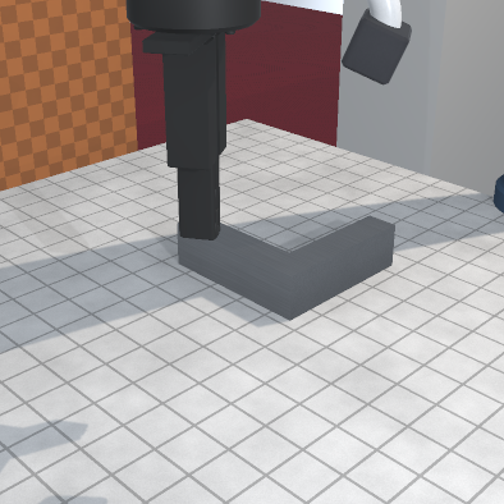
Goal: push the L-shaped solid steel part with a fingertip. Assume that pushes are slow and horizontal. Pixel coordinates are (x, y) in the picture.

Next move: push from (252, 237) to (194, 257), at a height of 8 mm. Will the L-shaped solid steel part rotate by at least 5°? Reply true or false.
true
